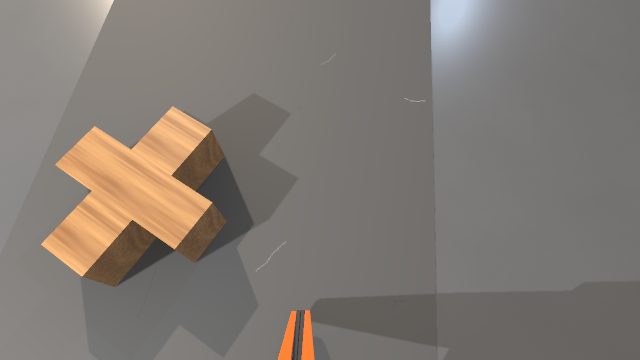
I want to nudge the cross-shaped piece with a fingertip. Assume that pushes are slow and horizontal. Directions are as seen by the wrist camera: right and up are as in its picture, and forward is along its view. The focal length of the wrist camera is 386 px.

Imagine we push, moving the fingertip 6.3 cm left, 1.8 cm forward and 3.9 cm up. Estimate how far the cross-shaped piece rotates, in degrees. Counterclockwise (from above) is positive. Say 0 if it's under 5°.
0
